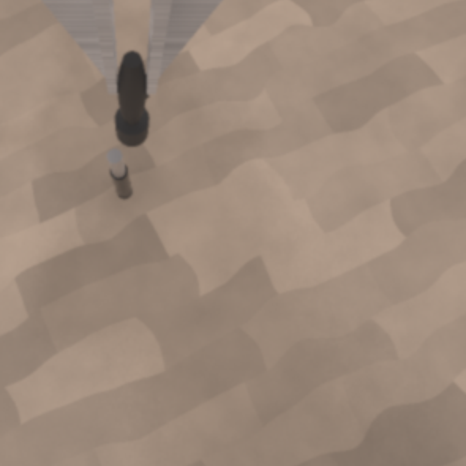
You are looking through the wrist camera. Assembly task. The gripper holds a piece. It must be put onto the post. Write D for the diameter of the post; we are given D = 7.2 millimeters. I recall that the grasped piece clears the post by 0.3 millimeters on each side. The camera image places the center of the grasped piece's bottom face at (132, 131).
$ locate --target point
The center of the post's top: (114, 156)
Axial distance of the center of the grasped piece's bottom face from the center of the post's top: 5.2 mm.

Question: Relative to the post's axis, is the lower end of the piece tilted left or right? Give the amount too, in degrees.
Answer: 2.4° left
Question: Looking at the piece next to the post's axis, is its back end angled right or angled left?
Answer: Right
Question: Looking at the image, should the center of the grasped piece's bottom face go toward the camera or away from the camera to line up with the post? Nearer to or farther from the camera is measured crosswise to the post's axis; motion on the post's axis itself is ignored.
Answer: Toward
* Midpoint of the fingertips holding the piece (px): (132, 85)
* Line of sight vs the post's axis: 18.0°
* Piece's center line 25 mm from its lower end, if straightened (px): (129, 110)
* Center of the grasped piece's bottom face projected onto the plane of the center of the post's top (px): (132, 135)
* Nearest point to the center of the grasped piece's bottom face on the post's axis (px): (113, 152)
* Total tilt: 2.7°
